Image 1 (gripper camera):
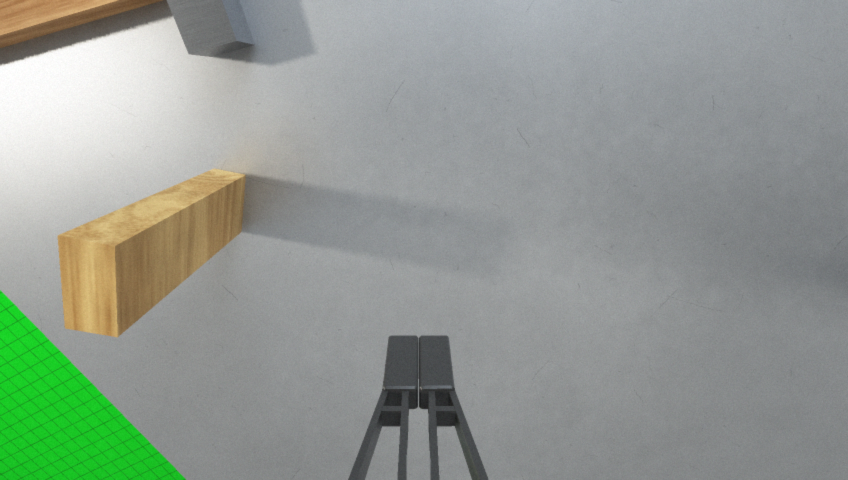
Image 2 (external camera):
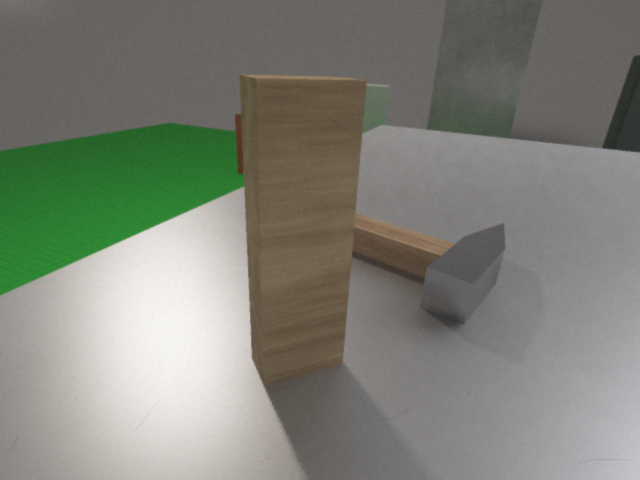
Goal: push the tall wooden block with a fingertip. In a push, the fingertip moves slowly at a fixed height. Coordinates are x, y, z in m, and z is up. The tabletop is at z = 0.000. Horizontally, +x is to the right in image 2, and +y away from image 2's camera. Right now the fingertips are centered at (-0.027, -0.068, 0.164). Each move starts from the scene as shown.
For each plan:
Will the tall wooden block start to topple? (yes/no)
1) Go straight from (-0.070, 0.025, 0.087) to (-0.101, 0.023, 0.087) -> yes
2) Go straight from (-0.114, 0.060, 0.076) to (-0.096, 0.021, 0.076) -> yes
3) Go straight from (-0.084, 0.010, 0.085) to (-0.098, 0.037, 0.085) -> yes
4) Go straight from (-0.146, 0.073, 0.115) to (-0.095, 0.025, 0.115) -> yes
